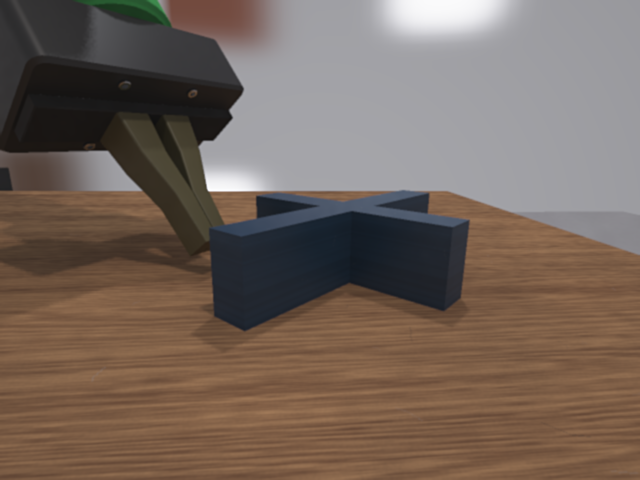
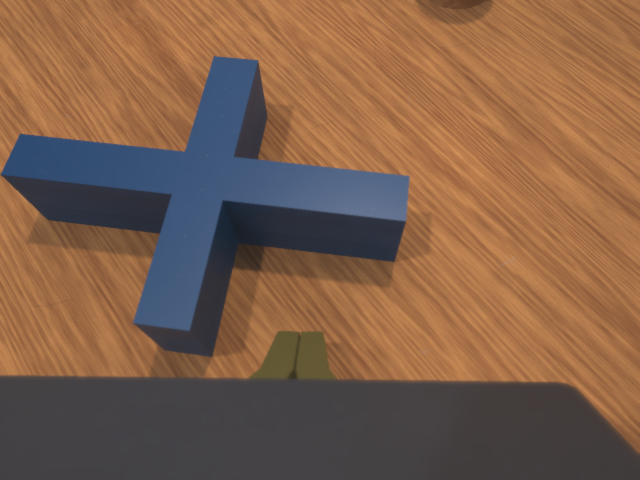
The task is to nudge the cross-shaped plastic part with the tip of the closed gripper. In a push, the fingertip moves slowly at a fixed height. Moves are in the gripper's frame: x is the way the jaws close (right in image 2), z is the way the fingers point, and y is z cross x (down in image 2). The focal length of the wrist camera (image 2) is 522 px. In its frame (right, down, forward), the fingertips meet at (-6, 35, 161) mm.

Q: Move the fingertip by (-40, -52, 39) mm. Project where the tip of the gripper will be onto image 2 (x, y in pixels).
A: (196, 174)

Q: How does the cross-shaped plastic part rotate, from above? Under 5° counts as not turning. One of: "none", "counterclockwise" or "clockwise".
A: none

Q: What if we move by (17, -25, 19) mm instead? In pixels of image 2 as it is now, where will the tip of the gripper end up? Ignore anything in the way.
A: (354, 260)

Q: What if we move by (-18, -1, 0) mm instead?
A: (242, 348)
